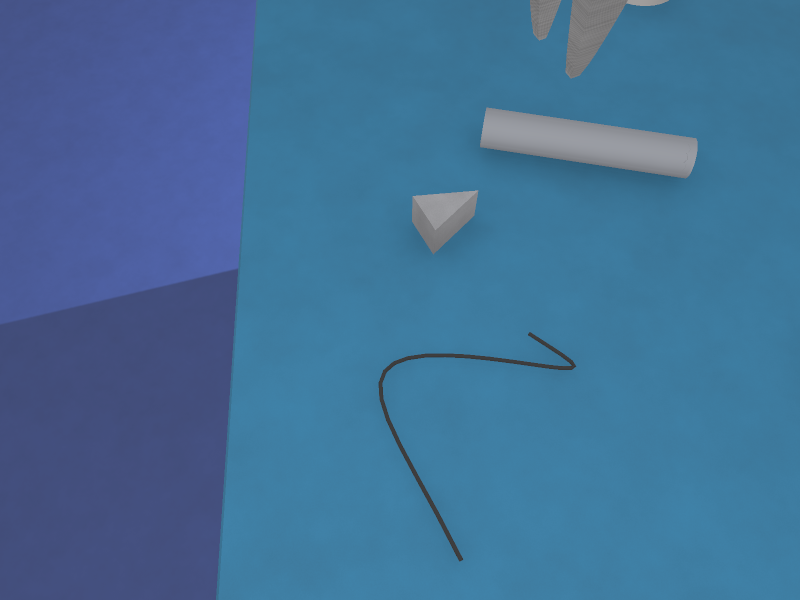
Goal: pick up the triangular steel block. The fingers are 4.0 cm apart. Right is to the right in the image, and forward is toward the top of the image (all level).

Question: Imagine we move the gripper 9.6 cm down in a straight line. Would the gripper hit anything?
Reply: Yes.
